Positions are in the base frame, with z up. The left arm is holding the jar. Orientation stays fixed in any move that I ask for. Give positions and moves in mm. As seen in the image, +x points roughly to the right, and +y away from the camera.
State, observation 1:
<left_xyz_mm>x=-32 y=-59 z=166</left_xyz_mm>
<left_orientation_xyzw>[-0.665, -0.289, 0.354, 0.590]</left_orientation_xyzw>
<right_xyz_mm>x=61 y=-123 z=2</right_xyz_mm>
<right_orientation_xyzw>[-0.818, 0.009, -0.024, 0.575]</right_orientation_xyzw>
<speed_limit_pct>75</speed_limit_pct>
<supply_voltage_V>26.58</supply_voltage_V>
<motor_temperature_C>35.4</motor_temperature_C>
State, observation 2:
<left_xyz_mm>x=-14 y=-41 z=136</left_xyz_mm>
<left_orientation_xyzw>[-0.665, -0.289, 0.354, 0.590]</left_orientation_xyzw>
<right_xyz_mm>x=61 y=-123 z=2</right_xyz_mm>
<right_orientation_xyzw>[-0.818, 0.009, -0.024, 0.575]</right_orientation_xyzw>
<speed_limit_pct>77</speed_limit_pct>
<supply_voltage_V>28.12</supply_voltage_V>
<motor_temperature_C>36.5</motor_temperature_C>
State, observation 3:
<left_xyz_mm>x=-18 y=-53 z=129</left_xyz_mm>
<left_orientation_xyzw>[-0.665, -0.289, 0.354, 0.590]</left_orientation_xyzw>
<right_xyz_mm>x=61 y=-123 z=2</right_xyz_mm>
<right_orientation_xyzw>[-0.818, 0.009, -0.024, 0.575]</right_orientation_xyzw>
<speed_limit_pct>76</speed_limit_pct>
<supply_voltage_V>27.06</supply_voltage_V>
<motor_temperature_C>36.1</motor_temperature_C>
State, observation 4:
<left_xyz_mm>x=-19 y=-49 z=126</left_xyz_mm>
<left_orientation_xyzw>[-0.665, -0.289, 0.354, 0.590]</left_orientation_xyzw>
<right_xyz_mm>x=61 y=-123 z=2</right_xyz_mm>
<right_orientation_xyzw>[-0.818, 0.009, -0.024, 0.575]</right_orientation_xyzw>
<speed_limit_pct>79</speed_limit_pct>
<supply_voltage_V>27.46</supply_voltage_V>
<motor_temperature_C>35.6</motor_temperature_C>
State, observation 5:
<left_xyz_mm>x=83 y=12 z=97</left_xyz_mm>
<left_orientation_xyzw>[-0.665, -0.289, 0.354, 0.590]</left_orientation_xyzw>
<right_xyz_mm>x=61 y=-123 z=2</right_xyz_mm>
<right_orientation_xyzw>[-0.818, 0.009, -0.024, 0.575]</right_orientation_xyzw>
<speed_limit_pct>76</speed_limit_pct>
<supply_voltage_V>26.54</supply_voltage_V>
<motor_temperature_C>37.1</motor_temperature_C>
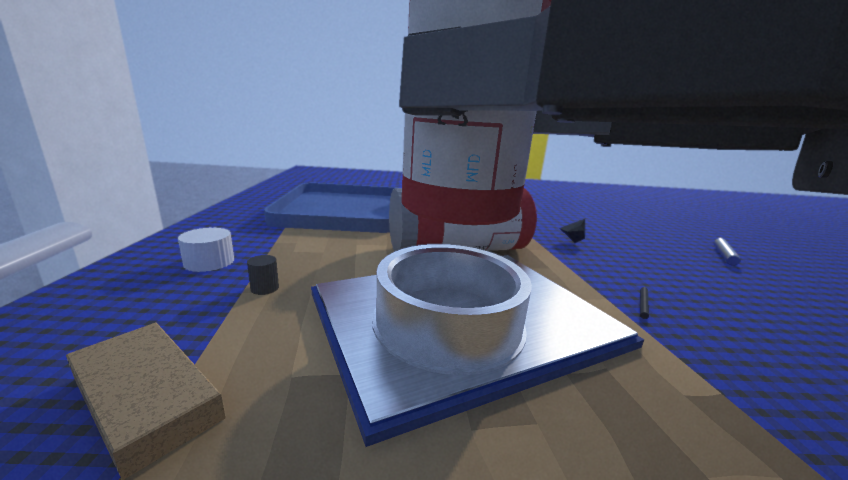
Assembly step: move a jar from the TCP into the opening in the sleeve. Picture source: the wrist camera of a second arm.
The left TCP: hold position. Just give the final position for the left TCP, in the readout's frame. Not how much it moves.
x=83 y=12 z=97
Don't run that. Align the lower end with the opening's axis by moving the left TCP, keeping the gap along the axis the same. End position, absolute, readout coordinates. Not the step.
x=83 y=12 z=97
